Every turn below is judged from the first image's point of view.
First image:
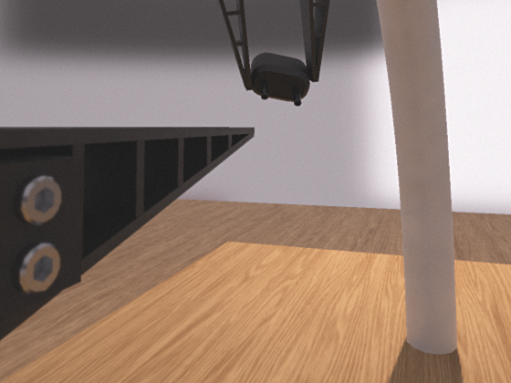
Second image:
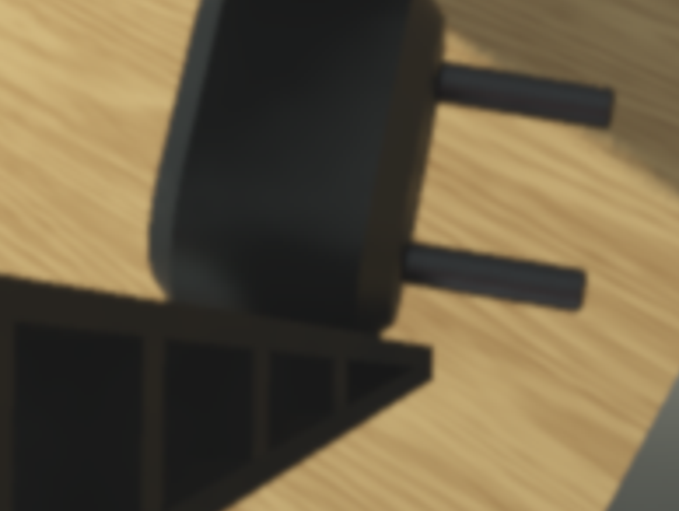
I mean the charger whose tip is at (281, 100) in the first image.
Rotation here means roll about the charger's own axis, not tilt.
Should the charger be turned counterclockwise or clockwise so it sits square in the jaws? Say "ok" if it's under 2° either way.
Counterclockwise
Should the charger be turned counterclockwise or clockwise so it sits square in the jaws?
Counterclockwise
